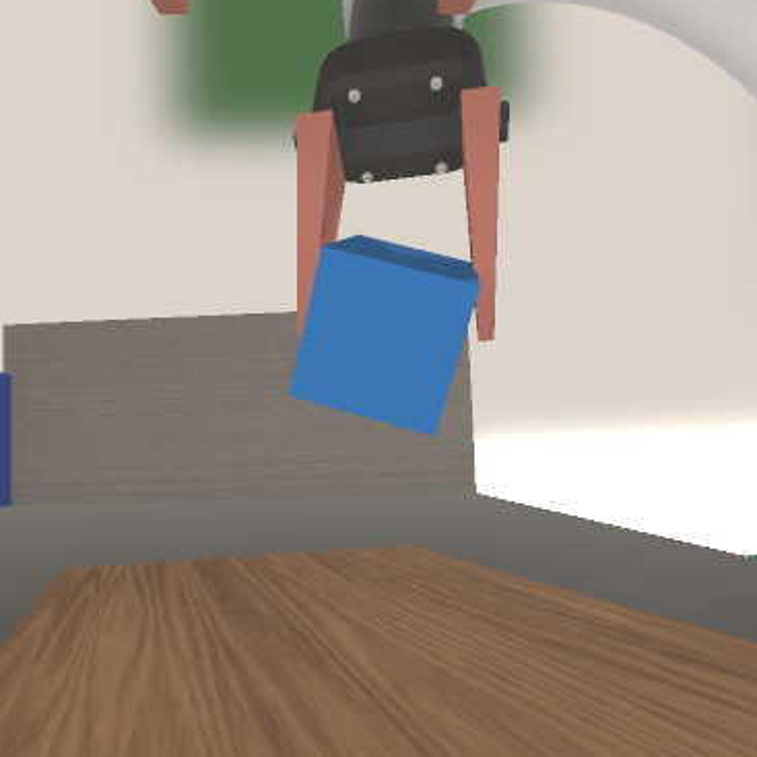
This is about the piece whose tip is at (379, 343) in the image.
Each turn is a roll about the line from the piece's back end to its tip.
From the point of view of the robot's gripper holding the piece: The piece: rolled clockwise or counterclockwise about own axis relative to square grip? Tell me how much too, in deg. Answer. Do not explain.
19° counterclockwise
